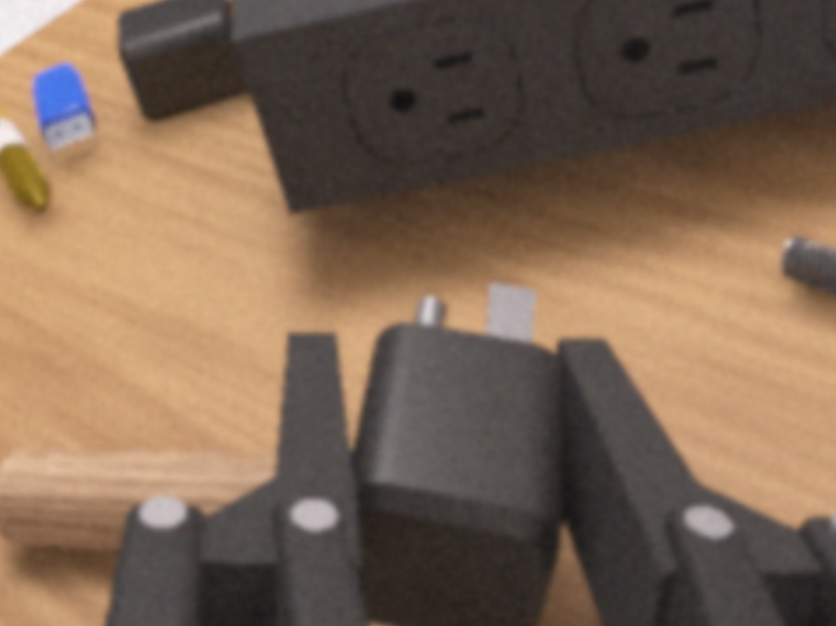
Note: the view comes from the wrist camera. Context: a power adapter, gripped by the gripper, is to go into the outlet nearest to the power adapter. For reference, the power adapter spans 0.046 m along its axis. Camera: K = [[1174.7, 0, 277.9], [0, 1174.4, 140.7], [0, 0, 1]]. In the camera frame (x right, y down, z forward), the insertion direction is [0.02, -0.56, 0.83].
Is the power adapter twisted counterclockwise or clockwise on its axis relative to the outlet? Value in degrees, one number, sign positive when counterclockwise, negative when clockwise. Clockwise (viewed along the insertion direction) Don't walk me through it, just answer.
-17.2
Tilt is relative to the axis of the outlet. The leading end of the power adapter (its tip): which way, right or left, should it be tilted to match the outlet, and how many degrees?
Left, 11.6°
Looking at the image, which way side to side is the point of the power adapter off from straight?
Right
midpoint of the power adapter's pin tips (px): (471, 313)
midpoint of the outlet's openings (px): (432, 94)
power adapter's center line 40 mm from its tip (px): (444, 542)
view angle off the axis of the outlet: 32.0°
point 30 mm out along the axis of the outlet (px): (449, 185)
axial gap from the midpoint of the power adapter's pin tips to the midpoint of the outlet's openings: 61.8 mm
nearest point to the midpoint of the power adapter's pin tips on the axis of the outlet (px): (471, 311)
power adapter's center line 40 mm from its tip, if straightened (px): (511, 538)
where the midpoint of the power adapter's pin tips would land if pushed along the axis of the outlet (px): (433, 96)
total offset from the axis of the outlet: 0.4 mm
